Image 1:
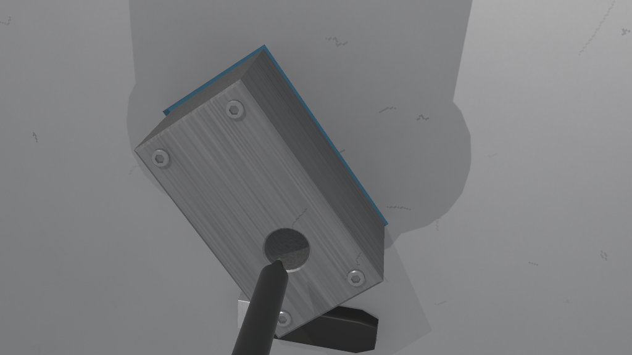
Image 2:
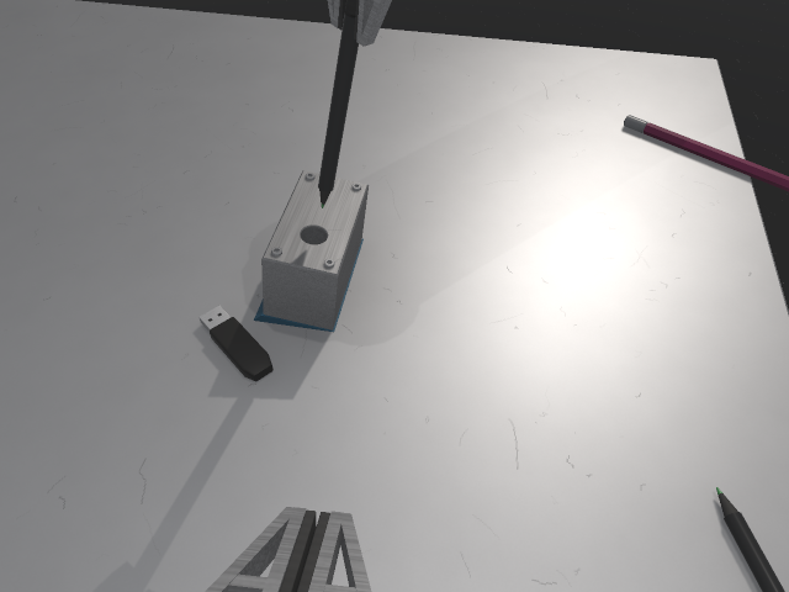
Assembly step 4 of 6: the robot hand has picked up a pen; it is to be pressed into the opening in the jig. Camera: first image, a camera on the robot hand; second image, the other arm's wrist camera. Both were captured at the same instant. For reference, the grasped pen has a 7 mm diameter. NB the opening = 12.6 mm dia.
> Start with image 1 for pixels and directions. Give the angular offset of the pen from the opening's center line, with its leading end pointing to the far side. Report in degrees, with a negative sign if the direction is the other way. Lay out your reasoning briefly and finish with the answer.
If it were straight, the pen would be seen about 28° from end-on
It's seen about 22° from end-on
Its back end leans 28 - 22 = 6° to the near side, so its leading end points to the far side
Final answer: 6

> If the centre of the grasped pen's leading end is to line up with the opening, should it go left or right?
right

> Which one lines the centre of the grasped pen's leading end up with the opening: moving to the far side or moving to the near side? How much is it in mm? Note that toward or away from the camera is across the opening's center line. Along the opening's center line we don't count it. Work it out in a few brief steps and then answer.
Image 1: leading end at [279, 259], opening at [286, 250]
Image 2: leading end at [322, 208], opening at [314, 234]
Let g be the gap along the axis, d the offset away from image 1's camera, and s the offset to the right in image 1
s ≈ -1.2 mm
In image 1 it looks 2.7 mm out along the axis: 0.45 g + 0.89 d + 0.01 s = 2.7
In image 2 it looks 12.4 mm out along the axis: 0.72 g - 0.32 d - 0.62 s = 12.4
Solving: g = 14.3 mm, d = -4.2 mm
Final answer: far side, 4.2 mm
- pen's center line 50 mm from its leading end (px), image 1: [251, 353]
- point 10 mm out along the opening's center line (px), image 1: [282, 266]
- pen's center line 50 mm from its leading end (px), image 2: [338, 112]
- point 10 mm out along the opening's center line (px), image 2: [314, 219]
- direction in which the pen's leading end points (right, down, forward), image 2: [-0.21, 0.68, 0.71]
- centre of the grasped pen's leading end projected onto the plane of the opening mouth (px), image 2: [320, 230]
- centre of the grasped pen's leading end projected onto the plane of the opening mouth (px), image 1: [286, 235]

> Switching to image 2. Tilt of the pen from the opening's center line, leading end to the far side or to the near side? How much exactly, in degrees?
near side, 3°
